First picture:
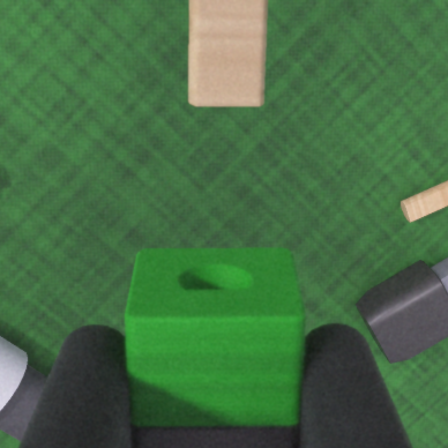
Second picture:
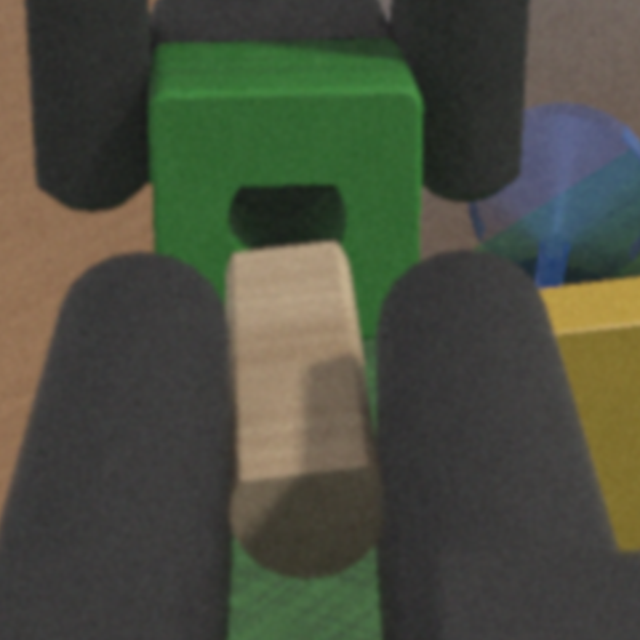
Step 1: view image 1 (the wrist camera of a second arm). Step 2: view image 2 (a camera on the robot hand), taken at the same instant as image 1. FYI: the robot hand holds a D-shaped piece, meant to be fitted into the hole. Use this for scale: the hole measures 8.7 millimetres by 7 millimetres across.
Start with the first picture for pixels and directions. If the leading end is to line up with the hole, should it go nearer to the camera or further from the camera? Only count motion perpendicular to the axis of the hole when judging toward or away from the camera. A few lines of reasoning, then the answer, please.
The first picture: leading end at (226,101), hole at (215,279)
The second picture: leading end at (288,279), hole at (287,219)
Let g be the gap along the axis, d the offset away from the first picture's camera, and s the offset to the right in the first picture
s ≈ 1.2 mm
In the first picture it looks 18.0 mm out along the axis: 0.91 g + 0.42 d = 18.0
In the second picture it looks 3.7 mm out along the axis: 0.35 g + 0.93 d - 0.15 s = 3.7
Solving: g = 21.6 mm, d = -4.0 mm
Answer: further

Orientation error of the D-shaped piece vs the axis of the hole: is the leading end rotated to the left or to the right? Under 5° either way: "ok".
ok

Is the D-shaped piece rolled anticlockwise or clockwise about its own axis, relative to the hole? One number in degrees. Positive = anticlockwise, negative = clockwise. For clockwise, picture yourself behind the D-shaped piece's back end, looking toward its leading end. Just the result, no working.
6
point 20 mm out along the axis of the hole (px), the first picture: (214,108)
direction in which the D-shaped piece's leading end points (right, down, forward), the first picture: [-0.03, 0.92, 0.39]
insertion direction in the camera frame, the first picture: [0.00, 0.91, 0.42]
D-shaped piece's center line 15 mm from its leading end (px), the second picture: (297,389)
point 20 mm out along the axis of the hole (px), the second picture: (305,328)
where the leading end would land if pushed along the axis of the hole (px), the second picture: (270,168)
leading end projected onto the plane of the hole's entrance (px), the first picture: (225,294)

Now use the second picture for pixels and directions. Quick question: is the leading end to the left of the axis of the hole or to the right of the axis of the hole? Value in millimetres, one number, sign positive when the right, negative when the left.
-0.6

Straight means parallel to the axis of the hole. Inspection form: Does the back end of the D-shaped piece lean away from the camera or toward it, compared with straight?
The back end leans 2° away from the camera.
